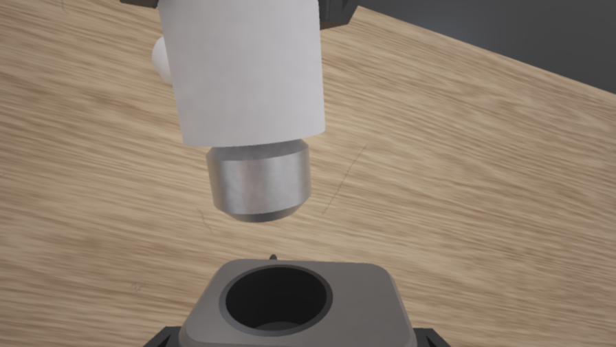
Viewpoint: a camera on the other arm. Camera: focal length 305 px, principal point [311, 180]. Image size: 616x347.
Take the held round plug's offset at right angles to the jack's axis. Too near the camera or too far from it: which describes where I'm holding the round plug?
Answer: Too far from it.
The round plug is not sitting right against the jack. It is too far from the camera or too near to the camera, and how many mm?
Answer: Too far from the camera, by 5 mm.
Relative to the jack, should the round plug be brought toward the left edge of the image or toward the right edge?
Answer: It should be brought toward the right edge.
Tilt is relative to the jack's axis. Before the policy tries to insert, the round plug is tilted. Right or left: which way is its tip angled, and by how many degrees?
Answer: Right, 5 degrees
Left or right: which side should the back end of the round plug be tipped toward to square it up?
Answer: Right
